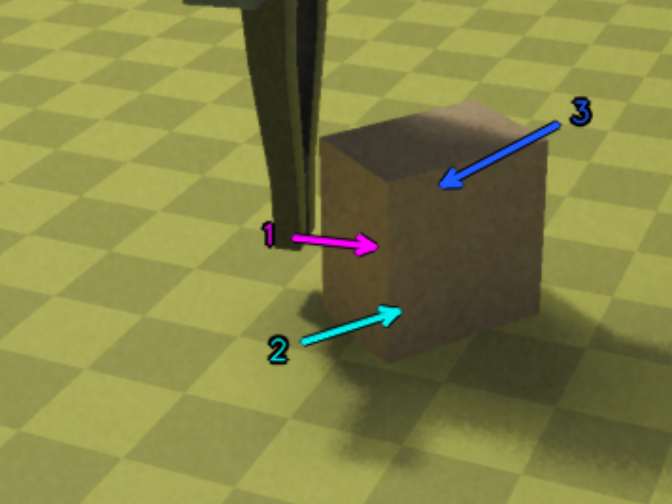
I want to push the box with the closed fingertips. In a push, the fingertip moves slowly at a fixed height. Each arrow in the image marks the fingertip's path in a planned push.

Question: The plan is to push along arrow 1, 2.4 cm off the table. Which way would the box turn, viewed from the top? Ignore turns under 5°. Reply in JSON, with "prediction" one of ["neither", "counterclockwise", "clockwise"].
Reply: {"prediction": "counterclockwise"}
